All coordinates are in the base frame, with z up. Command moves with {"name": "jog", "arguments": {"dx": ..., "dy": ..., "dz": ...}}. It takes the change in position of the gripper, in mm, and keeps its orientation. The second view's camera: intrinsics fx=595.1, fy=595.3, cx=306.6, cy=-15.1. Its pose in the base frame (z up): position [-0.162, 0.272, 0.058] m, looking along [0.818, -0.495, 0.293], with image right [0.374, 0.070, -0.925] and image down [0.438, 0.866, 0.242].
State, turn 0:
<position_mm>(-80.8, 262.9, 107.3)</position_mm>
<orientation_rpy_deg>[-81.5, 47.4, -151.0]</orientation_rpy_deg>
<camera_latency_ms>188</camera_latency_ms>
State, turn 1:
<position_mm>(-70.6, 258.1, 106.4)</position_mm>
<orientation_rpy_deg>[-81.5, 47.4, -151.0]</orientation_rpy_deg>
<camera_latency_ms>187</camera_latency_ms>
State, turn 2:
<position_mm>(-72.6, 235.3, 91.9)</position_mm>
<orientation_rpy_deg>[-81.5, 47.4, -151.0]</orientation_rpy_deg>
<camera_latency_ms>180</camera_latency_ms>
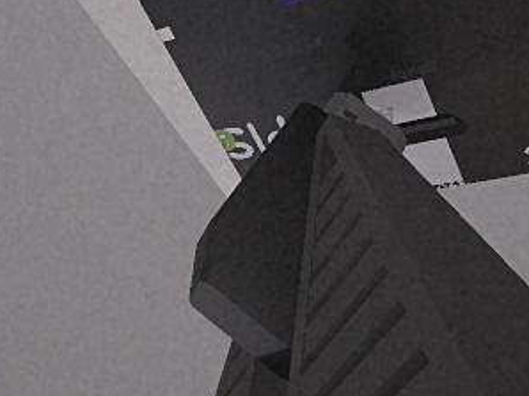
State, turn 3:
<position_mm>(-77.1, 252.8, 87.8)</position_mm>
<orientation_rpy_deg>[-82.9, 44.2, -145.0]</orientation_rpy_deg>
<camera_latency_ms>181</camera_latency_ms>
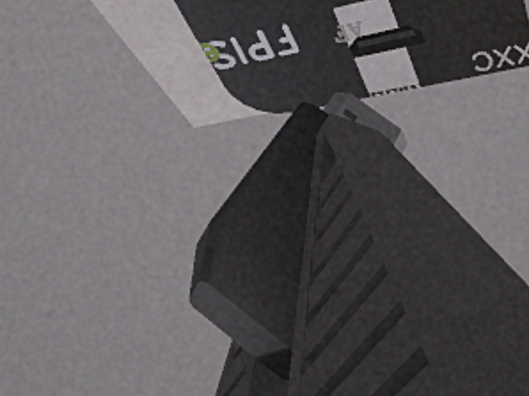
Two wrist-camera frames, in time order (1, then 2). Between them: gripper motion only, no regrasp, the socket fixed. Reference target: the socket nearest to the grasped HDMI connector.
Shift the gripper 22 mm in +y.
{"name": "jog", "arguments": {"dx": 0.0, "dy": 22.0, "dz": 0.0}}

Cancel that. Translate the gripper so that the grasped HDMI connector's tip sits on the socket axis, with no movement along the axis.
{"name": "jog", "arguments": {"dx": 0.0, "dy": 0.0, "dz": -2.2}}
